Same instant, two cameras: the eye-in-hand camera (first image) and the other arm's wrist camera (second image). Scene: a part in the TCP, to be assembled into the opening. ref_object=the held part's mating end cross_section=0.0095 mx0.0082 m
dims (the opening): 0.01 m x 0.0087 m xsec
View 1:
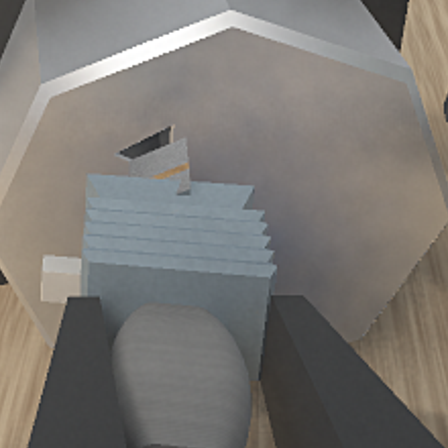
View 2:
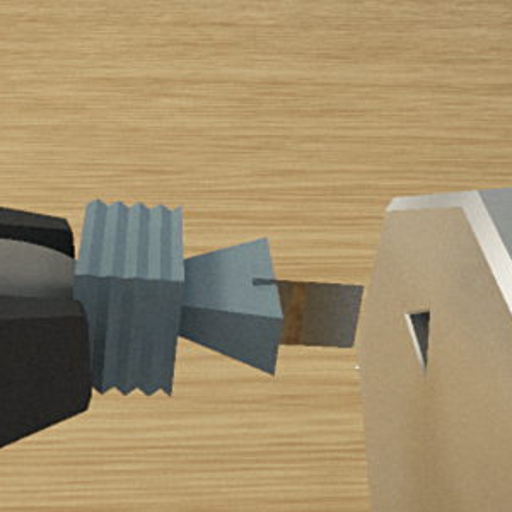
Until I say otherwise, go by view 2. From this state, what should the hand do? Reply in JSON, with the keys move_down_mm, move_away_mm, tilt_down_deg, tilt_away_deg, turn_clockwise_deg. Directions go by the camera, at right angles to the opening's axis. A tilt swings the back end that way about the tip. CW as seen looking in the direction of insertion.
{"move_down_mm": 4.6, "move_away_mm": 3.0, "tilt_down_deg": 10, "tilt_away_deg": -4, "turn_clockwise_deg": -2}
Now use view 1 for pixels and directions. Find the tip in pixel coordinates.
(165, 162)
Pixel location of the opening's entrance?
(152, 153)
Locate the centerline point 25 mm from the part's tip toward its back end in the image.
(171, 263)
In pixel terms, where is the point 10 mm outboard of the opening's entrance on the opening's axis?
(162, 192)
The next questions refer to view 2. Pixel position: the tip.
(355, 307)
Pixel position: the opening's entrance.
(419, 334)
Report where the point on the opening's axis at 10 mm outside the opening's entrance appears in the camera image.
(350, 342)
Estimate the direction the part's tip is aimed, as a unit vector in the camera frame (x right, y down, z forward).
[0.97, 0.08, 0.23]
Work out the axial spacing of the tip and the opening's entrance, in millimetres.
10 mm
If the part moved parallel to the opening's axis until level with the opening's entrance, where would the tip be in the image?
(423, 299)
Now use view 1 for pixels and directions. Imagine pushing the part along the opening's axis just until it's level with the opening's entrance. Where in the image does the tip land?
(156, 125)
